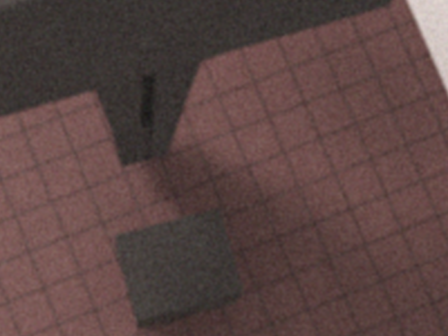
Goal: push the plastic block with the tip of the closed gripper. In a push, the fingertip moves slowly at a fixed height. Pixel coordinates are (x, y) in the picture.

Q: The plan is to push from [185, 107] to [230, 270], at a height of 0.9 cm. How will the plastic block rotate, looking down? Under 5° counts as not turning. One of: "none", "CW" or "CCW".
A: CW

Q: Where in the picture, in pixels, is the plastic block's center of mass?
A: [177, 270]

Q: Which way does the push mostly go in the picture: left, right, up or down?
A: down
